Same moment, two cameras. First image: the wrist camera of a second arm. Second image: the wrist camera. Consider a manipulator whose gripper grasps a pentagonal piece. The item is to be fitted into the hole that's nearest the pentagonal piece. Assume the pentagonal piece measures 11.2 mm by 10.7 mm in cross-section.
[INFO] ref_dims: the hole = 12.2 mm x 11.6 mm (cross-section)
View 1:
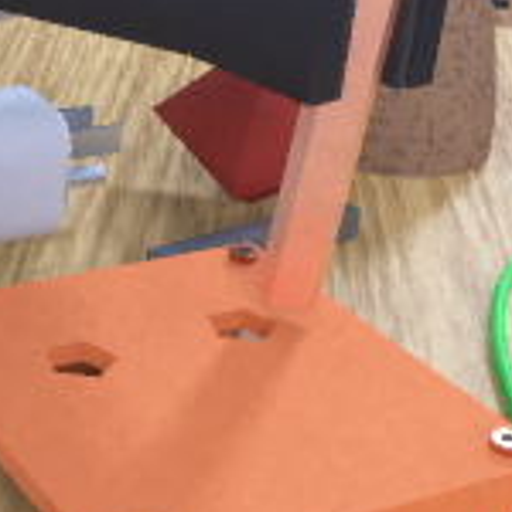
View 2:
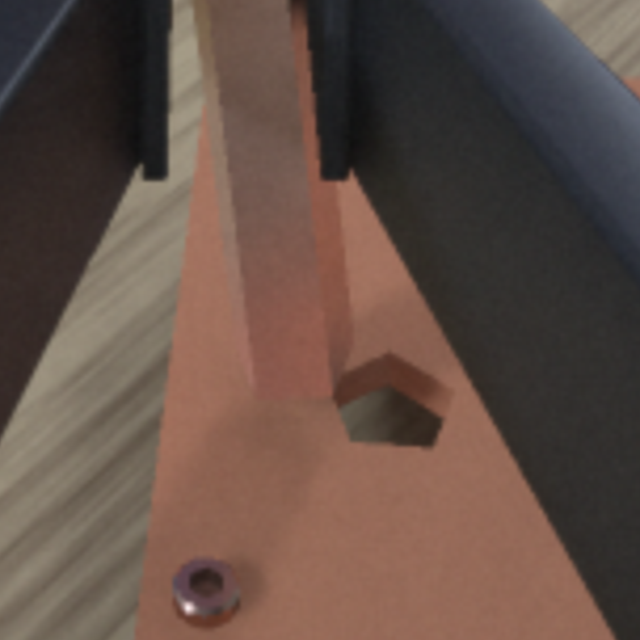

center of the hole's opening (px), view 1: [241, 325]
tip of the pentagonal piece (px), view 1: [288, 296]
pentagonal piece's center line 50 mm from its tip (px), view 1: [361, 13]
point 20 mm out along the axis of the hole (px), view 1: [256, 219]
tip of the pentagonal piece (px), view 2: [294, 359]
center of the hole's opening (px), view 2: [391, 401]
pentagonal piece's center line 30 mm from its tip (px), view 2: [261, 78]
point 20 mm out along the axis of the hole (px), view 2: [398, 218]
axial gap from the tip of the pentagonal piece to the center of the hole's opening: 3.9 mm
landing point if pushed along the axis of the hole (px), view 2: [294, 393]
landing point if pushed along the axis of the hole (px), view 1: [285, 316]
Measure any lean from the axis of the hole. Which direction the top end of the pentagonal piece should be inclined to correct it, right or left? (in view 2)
It should be inclined to the right.
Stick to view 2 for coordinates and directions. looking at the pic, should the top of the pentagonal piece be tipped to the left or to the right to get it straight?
right
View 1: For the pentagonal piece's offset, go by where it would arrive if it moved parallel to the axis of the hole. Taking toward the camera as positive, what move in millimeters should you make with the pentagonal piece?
5.5 mm
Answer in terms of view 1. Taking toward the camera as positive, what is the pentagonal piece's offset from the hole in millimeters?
-5.5 mm
